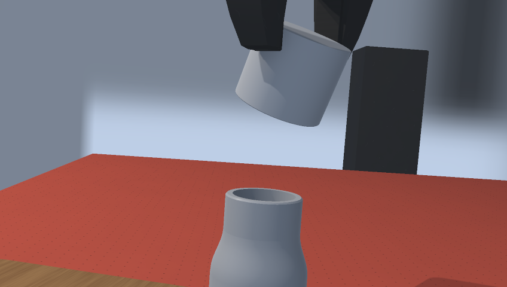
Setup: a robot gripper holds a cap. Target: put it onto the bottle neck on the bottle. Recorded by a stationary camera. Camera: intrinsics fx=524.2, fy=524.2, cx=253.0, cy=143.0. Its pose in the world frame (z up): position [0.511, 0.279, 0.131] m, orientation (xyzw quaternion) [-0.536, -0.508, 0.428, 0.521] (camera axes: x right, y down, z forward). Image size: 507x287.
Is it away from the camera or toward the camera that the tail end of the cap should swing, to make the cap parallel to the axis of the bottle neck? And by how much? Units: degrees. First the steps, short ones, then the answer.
If it were straight, the cap would be seen about 89° from end-on
It's seen about 76° from end-on
Its tail end leans 89 - 76 = 13° toward the camera, so its lower end points away from the camera
=> 13 deg away
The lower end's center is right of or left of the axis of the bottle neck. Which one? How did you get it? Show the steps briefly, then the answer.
Lower end at (277, 106), bottle neck at (264, 194)
Gap along the axis ≈ 36.7 mm
Pushed straight on, it lands at (270, 196)
Its miss has a component of 6.8 px right
Scale that way ≈ 2.44 px/mm
Offset = 6.8 / 2.44 = 2.8 mm
=> Right
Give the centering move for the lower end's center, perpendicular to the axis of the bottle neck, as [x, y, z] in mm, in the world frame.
[-3.6, -2.3, 0.0]
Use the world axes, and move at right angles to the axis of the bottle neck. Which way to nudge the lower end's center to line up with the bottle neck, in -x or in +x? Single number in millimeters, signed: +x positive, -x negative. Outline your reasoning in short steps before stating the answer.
Move right ≈ -2.8 mm, along [0.16, 0.99, 0.00]
Move away from the camera ≈ 3.2 mm, along [-0.99, 0.16, 0.00]
x: -2.8 × 0.16 + 3.2 × -0.99 = -3.6 mm
=> -3.6
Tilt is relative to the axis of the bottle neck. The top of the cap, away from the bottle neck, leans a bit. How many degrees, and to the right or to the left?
17° to the right
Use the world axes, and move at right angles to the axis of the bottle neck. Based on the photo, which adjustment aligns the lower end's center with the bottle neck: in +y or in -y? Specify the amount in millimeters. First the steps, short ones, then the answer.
Move right ≈ -2.8 mm, along [0.16, 0.99, 0.00]
Move away from the camera ≈ 3.2 mm, along [-0.99, 0.16, 0.00]
y: -2.8 × 0.99 + 3.2 × 0.16 = -2.3 mm
=> 2.3 mm -y
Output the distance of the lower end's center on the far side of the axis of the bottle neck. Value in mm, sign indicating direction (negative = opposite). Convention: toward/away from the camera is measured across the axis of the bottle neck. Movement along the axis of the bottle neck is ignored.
-3.2
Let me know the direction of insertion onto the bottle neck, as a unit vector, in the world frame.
[0.00, 0.00, -1.00]
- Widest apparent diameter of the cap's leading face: 90 px
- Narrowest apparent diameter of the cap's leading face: 22 px
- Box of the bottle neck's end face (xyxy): [227, 187, 301, 202]
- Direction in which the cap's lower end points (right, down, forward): [-0.35, 0.88, 0.32]
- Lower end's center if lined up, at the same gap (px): (270, 105)
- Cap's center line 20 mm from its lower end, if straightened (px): (281, 56)
